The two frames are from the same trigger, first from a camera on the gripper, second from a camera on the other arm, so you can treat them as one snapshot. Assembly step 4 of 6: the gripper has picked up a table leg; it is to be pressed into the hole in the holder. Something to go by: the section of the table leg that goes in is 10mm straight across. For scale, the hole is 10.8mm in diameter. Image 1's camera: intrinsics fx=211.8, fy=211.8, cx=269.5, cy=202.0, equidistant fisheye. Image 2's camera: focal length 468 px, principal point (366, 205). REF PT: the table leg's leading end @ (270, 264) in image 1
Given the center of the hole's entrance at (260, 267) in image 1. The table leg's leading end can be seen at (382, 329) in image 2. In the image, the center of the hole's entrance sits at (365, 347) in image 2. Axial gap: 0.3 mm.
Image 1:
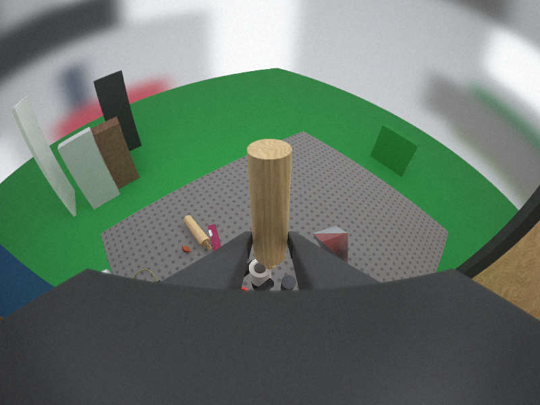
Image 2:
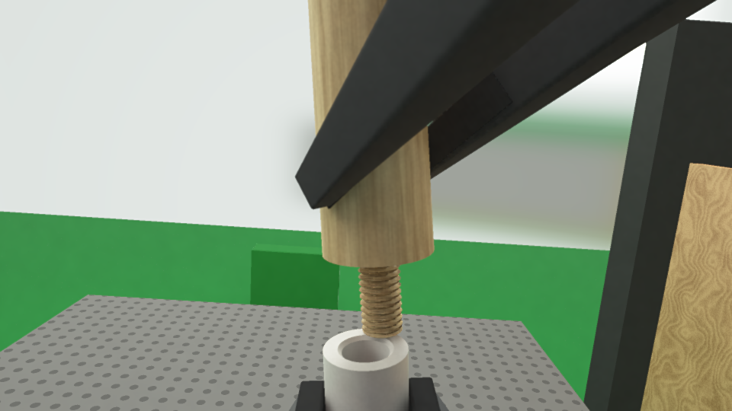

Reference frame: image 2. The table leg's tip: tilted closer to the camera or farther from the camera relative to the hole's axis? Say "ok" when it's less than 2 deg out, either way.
ok
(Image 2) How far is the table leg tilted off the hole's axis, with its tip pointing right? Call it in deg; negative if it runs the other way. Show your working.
Tip at (382, 329)
50 mm back along its center line: (370, 118)
If it were straight, that would be at (378, 118)
The difference has a component of 7.7 px left
At about 4.53 px/mm, that's 7.7 / 4.53 = 1.7 mm
Its back end leans asin(1.7 / 50) = 2° that way, so its tip points right
So: 2
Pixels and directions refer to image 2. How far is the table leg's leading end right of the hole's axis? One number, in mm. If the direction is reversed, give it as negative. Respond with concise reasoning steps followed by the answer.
Tip at (382, 329), hole at (365, 347)
Gap along the axis ≈ 0.3 mm
Pushed straight in, it lands at (382, 331)
Its miss has a component of 17.2 px right
Scale that way ≈ 4.32 px/mm
Offset = 17.2 / 4.32 = 4.0 mm
So: 4.0
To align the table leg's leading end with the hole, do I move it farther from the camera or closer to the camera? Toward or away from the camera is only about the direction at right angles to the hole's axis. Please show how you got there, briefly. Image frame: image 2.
Image 2: tip at (382, 329), hole at (365, 347)
Image 1: tip at (270, 264), hole at (260, 267)
Let g be the gap along the axis, d the offset away from image 2's camera, and s the offset to the right in image 2
s ≈ 4.0 mm
In image 2 it looks 4.1 mm out along the axis: 0.88 g + 0.47 d - 0.01 s = 4.1
In image 1 it looks 8.9 mm across the axis (right is positive): 0.81 d + 0.59 s = 8.9
Solving: g = 0.4 mm, d = 8.1 mm
So: closer
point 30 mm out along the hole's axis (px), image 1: (258, 248)
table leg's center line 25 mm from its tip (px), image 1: (270, 248)
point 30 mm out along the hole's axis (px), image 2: (362, 217)
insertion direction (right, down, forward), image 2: [0.02, 0.98, 0.19]
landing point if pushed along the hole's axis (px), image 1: (270, 265)
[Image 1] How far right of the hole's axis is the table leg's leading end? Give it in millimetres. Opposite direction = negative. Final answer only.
8.8
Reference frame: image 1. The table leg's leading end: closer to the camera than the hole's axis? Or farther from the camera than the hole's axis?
farther
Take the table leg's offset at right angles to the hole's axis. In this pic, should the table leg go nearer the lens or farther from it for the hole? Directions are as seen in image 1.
Nearer
